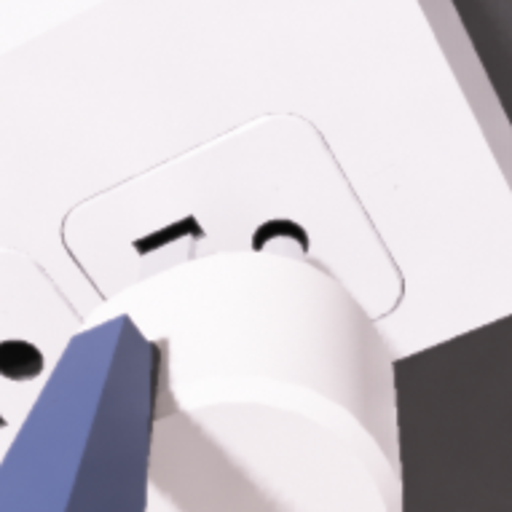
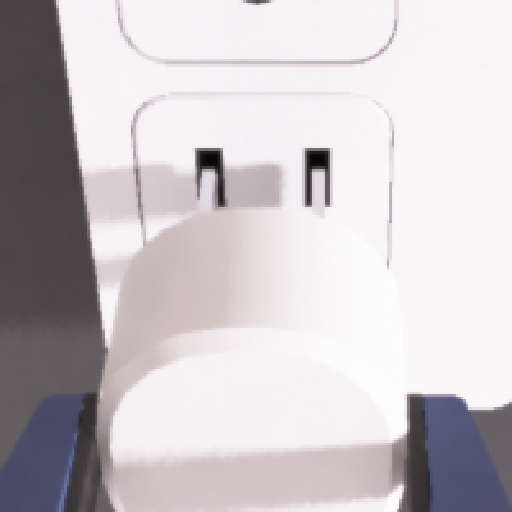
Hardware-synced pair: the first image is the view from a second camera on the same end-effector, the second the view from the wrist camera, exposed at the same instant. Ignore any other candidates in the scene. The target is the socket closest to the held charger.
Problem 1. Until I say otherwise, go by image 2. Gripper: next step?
It's lined up and straight, so slide it straight in.
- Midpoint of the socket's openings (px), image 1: (235, 263)
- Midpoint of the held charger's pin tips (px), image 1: (237, 272)
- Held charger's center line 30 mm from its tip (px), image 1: (226, 445)
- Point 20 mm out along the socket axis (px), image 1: (229, 371)
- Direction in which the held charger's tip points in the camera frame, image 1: [0.00, -0.67, 0.74]
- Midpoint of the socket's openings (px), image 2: (265, 214)
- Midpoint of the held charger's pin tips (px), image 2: (266, 228)
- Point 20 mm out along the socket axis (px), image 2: (258, 318)
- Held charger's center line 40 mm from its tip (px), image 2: (252, 462)
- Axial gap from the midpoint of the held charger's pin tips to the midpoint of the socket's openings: 2.3 mm
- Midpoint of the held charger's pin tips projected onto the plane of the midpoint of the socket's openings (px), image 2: (267, 217)
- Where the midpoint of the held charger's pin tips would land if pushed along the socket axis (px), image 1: (237, 260)
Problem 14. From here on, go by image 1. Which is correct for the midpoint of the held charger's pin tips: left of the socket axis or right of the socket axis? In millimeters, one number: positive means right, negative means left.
0.2
